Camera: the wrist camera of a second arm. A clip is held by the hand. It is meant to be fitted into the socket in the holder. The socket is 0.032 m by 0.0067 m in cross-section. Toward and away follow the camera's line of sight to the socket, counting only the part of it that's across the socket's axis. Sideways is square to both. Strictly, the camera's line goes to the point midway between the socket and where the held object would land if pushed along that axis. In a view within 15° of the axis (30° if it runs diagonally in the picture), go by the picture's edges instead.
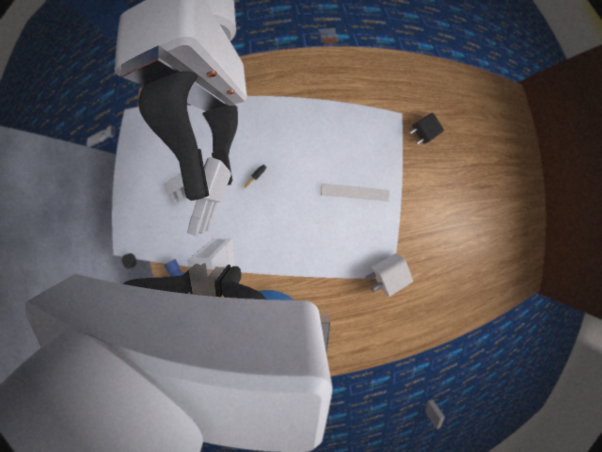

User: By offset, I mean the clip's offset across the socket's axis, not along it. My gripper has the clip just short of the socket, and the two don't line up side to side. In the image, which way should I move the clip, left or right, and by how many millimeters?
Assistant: Right, 6.7 mm
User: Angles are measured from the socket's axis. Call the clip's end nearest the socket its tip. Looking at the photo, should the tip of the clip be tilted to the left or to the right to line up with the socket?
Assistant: To the right.
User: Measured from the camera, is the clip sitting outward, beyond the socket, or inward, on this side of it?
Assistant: Outward
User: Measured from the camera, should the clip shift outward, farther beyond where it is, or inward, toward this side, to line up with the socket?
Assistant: Inward
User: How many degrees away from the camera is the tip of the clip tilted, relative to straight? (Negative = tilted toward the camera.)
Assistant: -3°
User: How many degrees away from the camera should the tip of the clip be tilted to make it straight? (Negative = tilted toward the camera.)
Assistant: 3°
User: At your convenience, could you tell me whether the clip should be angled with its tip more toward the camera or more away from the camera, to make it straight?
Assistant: Away
